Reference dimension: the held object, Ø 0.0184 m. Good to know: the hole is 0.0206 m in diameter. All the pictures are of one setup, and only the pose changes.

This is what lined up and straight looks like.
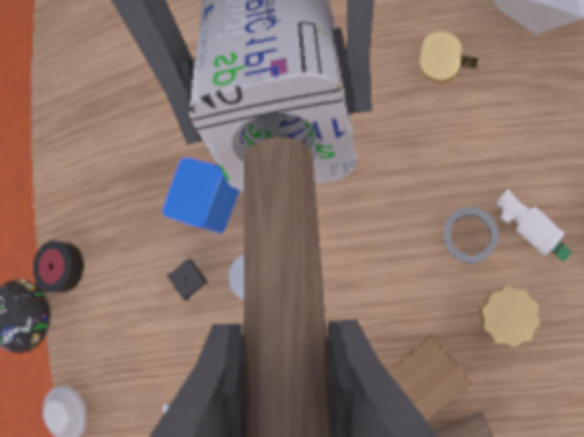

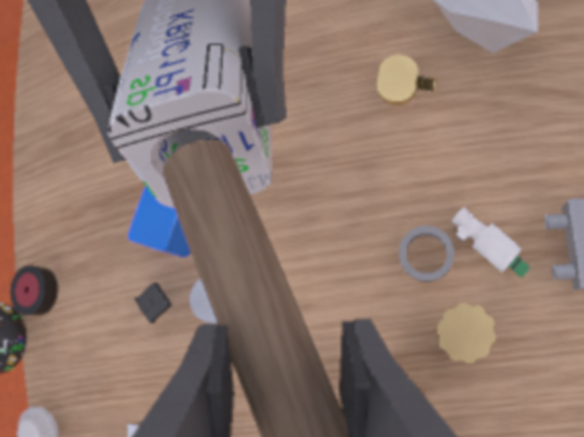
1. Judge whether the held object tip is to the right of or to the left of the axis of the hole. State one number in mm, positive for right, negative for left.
0.8

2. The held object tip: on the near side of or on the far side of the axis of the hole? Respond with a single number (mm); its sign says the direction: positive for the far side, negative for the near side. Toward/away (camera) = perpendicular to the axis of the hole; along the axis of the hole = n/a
-12.3

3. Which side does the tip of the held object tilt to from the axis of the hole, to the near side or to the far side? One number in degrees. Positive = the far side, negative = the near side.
-4.6
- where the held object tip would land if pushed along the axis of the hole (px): [198, 129]

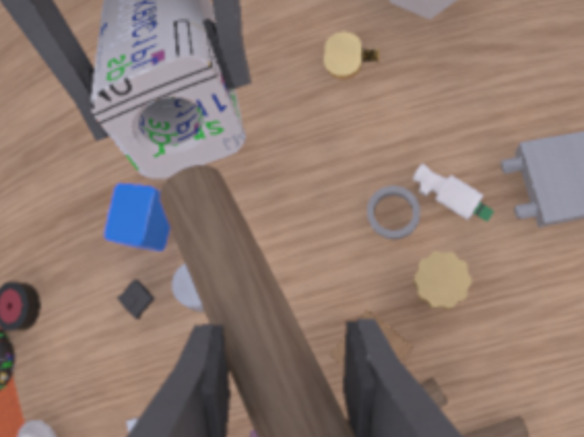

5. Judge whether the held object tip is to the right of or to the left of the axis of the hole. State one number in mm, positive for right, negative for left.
4.0

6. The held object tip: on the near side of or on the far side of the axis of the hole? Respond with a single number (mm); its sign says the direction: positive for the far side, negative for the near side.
-1.8

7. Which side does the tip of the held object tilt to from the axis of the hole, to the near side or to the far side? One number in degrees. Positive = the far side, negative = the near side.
4.1
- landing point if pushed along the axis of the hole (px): [183, 120]
